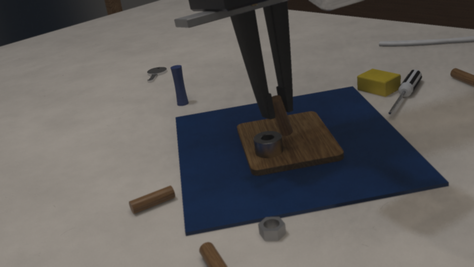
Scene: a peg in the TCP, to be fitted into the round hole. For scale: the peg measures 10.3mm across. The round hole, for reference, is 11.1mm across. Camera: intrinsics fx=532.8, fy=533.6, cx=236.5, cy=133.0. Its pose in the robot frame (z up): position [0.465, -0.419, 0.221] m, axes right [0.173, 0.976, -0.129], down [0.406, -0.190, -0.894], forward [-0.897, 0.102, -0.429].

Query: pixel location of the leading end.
(286, 132)

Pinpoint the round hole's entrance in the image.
(267, 137)

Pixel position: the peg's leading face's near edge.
(287, 135)

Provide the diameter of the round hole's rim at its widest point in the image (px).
13 px

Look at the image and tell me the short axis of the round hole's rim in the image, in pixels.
6 px

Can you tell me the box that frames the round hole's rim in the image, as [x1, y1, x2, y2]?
[261, 134, 274, 140]

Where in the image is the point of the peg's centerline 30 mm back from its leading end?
(276, 103)

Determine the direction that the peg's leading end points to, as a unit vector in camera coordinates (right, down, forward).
[0.33, 0.76, 0.56]

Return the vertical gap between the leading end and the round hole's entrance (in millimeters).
2.9 mm

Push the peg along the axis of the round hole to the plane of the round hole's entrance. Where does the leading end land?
(287, 135)

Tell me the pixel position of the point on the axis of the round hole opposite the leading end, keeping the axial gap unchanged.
(267, 133)

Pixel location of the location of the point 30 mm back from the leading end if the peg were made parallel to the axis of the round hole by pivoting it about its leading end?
(283, 98)

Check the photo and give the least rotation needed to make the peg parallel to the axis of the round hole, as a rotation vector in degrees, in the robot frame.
[-14, -8, 0]

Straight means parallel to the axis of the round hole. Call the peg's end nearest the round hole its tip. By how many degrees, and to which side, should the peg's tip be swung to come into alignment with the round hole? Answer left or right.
12 degrees, left

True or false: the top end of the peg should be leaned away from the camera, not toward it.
True

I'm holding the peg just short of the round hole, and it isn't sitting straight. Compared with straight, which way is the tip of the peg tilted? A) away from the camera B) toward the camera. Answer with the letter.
A

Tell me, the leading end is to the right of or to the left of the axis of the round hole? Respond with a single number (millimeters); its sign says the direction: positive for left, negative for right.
-16.5

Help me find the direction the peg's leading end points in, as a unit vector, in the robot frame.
[-0.14, 0.24, -0.96]

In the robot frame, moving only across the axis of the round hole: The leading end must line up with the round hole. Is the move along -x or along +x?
-x
